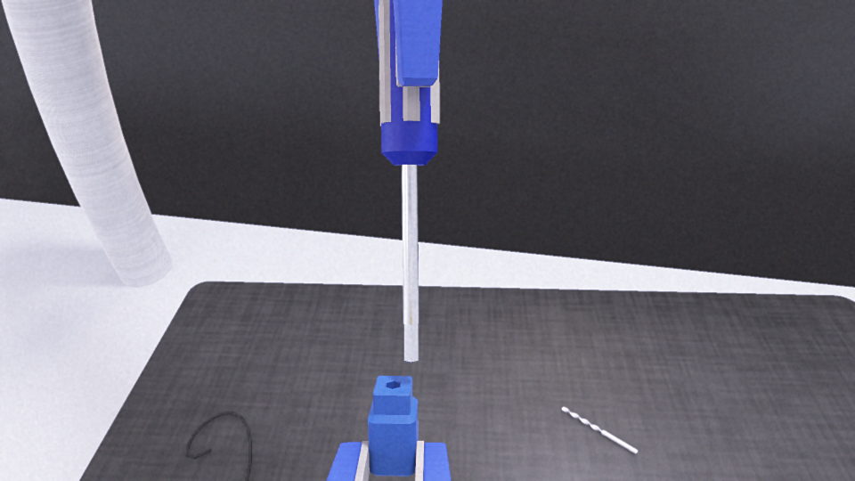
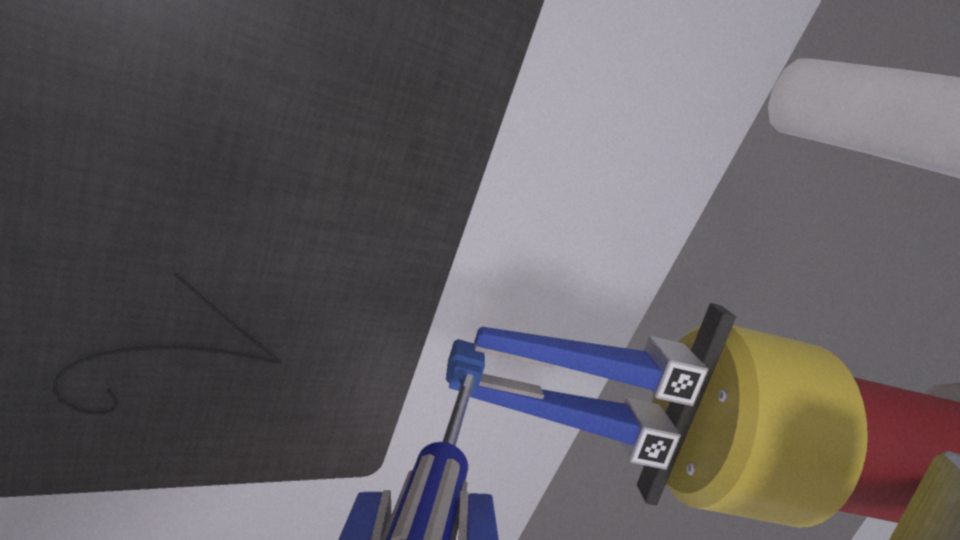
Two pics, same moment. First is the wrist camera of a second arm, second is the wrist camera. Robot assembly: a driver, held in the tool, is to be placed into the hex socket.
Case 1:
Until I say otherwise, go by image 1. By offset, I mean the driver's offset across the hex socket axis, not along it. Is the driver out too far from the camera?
No
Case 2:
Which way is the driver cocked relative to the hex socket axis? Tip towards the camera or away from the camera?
towards
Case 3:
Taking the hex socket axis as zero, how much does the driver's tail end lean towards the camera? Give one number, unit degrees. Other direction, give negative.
-7
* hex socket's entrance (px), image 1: [393, 384]
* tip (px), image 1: [411, 360]
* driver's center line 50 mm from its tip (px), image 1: [409, 167]
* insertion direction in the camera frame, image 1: [0.00, 0.98, 0.21]
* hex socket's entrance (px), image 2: [464, 381]
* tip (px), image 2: [469, 378]
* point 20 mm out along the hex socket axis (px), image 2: [463, 408]
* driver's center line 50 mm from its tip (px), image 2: [444, 457]
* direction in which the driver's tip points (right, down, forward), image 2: [0.11, -0.25, 0.96]
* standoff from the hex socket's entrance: 0.007 m
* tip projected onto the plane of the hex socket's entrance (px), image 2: [469, 369]
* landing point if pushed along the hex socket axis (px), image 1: [411, 385]
